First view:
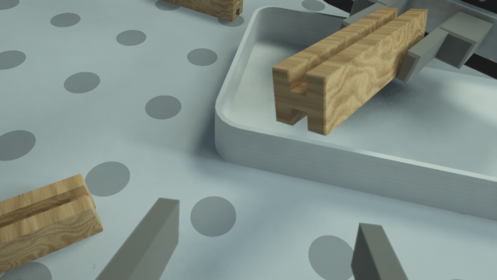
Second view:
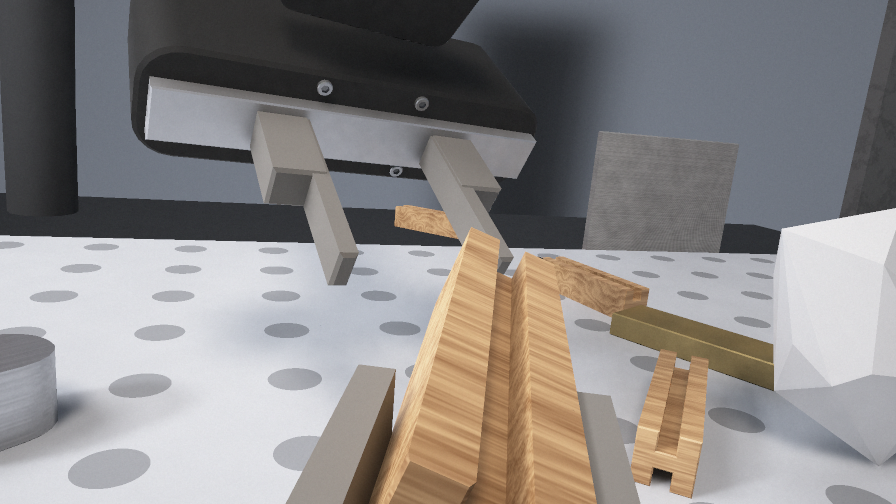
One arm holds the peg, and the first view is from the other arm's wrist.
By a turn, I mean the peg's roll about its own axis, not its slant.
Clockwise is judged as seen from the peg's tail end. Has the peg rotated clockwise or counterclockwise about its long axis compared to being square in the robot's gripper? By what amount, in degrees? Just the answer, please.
clockwise, 19 deg
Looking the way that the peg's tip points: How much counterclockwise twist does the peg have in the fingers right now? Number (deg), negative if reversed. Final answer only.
-19
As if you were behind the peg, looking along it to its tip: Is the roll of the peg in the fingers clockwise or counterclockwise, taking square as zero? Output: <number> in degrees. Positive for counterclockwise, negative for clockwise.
-19
